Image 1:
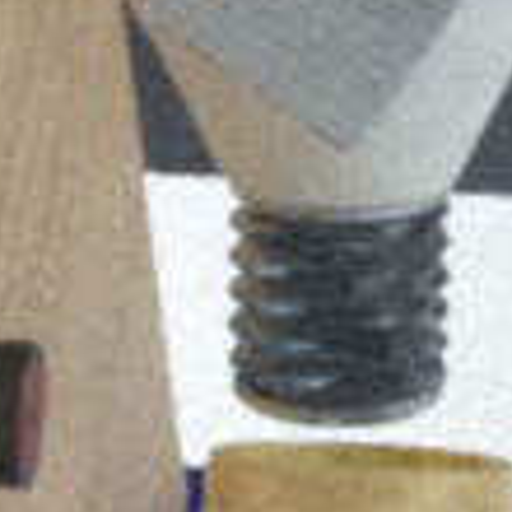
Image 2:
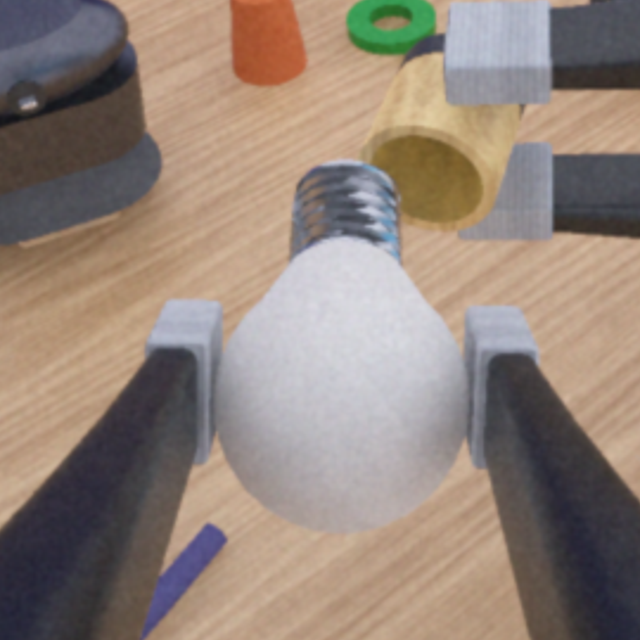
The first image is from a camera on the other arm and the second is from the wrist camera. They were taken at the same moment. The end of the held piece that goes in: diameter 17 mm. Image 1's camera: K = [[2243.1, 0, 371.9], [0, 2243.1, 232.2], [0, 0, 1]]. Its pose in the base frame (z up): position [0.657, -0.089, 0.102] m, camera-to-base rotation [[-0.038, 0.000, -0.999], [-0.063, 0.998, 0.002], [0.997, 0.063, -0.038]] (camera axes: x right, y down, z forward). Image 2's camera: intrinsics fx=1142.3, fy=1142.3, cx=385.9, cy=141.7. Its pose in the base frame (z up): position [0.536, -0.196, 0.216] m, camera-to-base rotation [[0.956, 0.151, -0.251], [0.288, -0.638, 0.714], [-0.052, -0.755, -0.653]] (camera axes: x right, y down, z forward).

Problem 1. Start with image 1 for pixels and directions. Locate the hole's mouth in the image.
(362, 456)
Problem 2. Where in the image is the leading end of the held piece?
(337, 391)
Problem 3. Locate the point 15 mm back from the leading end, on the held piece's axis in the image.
(339, 201)
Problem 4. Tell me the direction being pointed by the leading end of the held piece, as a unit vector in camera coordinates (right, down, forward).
[-0.01, 0.96, 0.29]
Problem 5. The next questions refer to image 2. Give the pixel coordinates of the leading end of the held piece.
(347, 195)
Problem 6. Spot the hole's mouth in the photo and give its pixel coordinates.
(426, 180)
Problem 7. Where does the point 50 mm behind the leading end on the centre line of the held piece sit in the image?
(340, 486)
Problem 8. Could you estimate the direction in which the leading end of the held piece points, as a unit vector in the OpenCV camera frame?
[-0.01, -0.68, 0.73]
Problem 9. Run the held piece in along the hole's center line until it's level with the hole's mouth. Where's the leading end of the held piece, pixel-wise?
(354, 180)
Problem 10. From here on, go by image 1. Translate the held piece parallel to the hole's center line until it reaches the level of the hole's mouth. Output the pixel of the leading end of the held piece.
(335, 438)
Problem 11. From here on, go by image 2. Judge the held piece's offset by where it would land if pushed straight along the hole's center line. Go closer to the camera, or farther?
Closer.
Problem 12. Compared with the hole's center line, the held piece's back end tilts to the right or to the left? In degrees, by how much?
Right, 17 degrees
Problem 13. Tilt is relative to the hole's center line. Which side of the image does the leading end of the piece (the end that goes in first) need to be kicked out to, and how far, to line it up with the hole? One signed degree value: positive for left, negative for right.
-17°
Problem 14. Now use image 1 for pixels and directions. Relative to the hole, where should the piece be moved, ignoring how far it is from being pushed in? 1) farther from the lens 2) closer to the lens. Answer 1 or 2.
2
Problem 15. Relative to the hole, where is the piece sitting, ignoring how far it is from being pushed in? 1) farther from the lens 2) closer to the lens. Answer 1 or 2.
1
